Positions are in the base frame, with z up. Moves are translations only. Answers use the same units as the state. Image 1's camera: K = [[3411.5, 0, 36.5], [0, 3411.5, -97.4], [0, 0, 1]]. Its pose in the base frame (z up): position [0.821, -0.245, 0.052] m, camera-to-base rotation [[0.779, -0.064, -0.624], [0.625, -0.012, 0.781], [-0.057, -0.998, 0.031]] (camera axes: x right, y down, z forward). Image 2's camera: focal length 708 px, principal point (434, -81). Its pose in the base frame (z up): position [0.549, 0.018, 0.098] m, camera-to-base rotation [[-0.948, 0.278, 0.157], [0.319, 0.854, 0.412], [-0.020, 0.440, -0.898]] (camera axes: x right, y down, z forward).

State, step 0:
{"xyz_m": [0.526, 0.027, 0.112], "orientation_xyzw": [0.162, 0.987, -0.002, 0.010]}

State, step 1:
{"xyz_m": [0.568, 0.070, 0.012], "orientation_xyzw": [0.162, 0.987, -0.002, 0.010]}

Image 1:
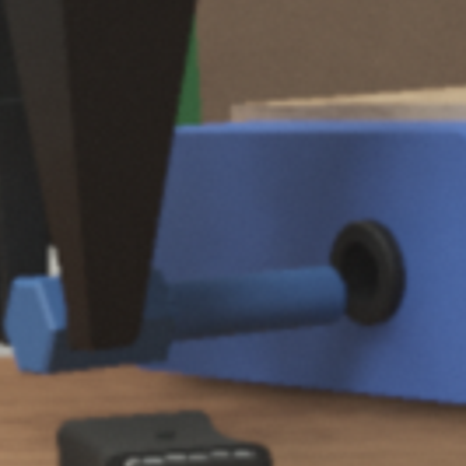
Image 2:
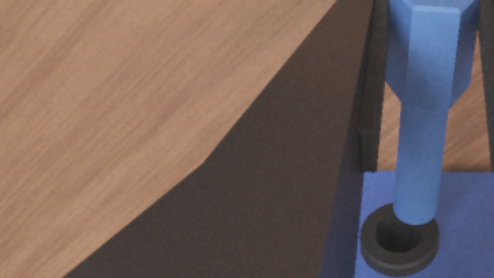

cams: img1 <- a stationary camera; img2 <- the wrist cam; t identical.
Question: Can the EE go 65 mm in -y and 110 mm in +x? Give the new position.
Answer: [0.678, 0.005, 0.012]
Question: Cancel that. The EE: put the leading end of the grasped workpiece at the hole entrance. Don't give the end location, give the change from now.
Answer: [0.003, 0.001, 0.003]
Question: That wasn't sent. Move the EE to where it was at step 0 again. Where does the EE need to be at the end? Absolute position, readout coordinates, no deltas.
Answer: [0.526, 0.027, 0.112]
